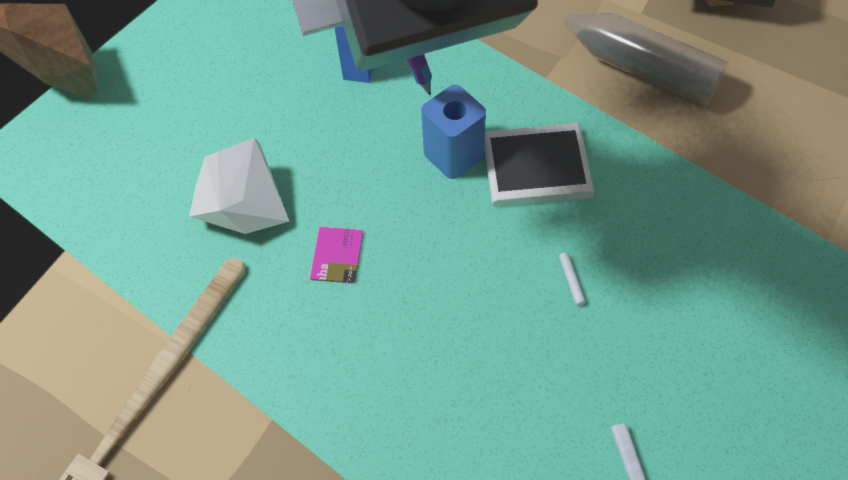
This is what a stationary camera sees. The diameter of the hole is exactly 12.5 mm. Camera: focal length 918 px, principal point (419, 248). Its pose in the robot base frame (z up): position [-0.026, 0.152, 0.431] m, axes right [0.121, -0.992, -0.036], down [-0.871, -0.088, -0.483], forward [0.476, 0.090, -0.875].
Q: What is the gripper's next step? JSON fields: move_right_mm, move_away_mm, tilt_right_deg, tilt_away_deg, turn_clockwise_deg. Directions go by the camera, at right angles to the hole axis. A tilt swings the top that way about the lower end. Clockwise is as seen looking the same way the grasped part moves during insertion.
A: {"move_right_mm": 13.0, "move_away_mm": -9.6, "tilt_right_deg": 11, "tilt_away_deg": 3, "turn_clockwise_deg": 0}
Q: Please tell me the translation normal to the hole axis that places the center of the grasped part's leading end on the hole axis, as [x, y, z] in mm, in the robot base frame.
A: [-7.9, -14.2, 0.0]
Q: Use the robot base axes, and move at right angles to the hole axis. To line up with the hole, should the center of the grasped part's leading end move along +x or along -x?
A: -x
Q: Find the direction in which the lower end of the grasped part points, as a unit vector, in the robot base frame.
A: [0.08, -0.18, -0.98]
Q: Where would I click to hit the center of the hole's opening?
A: (454, 110)
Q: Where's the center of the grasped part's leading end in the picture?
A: (429, 94)
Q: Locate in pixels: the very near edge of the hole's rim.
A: (455, 120)
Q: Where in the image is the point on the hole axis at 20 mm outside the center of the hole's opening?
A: (454, 86)
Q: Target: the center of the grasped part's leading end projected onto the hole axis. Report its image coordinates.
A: (454, 108)
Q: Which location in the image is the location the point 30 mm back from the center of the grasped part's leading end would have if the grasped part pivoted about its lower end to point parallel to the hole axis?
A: (428, 57)
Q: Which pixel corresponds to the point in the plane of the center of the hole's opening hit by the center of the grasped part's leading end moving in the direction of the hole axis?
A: (430, 96)
